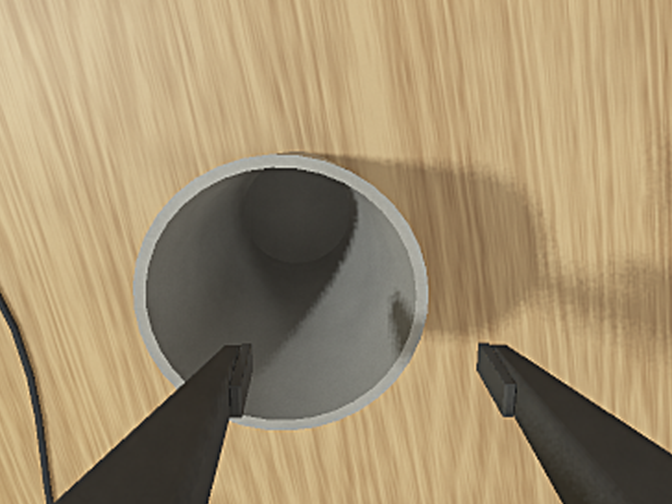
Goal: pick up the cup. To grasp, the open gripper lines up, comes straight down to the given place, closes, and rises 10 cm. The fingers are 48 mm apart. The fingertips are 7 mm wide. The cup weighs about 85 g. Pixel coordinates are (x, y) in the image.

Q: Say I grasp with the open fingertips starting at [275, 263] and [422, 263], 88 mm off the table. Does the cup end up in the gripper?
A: Yes.
